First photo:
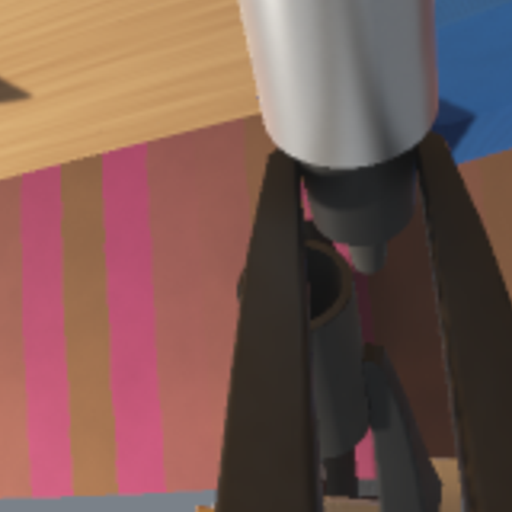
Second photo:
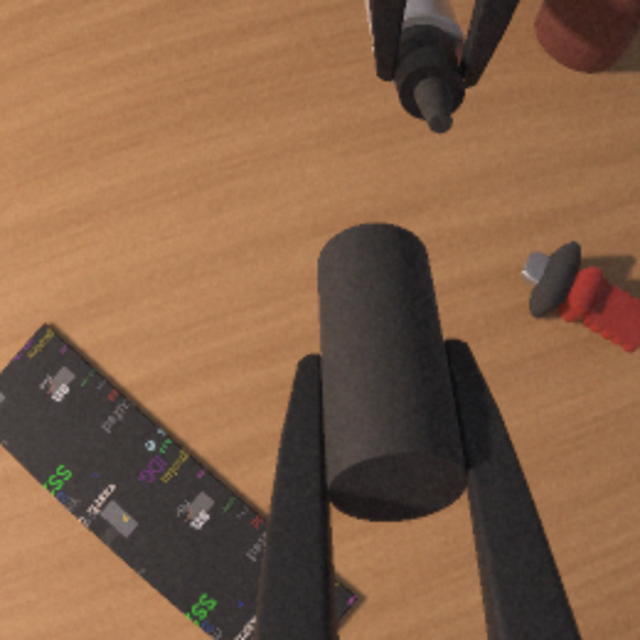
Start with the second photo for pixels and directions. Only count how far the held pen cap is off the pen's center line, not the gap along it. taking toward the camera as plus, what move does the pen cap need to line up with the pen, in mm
+10.5 mm
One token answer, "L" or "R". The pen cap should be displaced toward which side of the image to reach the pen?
R
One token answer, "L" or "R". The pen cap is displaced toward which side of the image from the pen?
L
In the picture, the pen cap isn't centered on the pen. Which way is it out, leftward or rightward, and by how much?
Leftward, 16.1 mm
